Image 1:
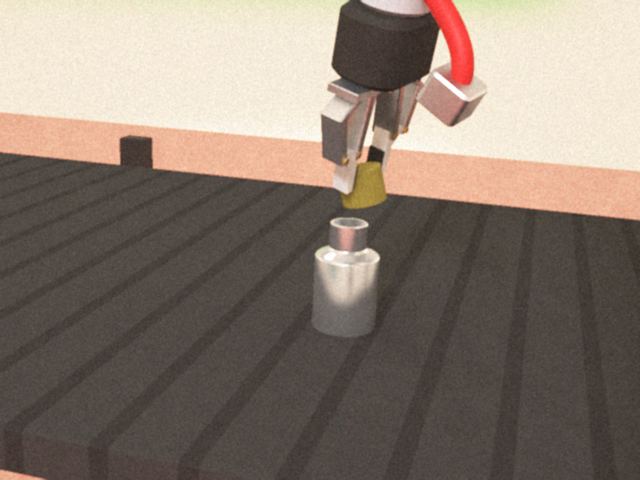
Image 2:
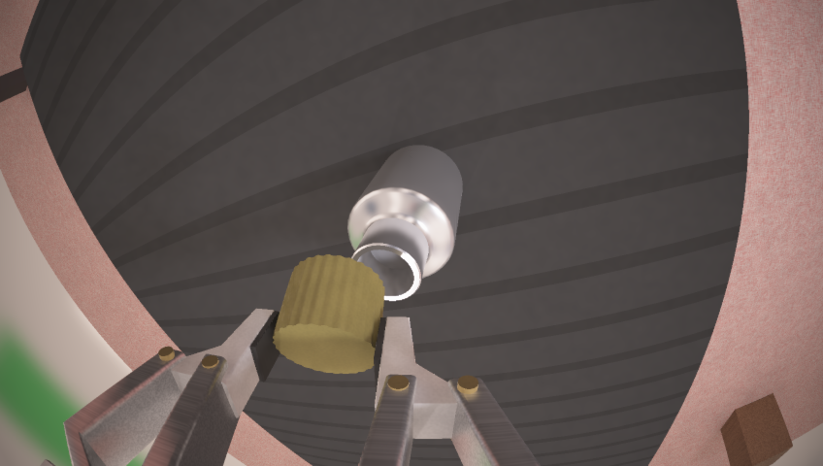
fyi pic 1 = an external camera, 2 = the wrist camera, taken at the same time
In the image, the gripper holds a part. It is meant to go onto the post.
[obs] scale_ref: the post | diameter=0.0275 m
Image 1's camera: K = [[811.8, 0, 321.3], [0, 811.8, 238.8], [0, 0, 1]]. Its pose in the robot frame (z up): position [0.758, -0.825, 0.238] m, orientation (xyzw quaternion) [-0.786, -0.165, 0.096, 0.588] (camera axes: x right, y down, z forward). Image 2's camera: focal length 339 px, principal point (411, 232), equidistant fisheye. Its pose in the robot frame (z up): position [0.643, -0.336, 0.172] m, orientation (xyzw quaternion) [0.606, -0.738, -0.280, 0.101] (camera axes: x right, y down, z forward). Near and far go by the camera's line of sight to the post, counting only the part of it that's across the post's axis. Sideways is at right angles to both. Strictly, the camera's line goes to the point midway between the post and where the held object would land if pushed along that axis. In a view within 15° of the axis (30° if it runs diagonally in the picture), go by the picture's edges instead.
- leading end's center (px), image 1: (364, 200)
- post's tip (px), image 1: (349, 222)
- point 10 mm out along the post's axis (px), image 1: (350, 209)
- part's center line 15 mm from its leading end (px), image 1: (361, 181)
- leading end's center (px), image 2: (337, 287)
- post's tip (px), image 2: (384, 274)
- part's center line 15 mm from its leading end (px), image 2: (330, 324)
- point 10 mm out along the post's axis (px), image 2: (377, 292)
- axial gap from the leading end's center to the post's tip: 14.8 mm
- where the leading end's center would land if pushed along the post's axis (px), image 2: (351, 261)
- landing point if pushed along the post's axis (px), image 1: (363, 220)
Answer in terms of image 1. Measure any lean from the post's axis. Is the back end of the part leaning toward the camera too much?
Yes
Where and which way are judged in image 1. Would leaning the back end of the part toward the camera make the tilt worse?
Yes
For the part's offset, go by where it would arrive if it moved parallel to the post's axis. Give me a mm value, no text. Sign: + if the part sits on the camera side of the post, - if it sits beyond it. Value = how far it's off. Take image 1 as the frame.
-8.1
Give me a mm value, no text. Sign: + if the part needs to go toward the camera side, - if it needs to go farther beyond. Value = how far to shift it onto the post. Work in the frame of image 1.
8.1
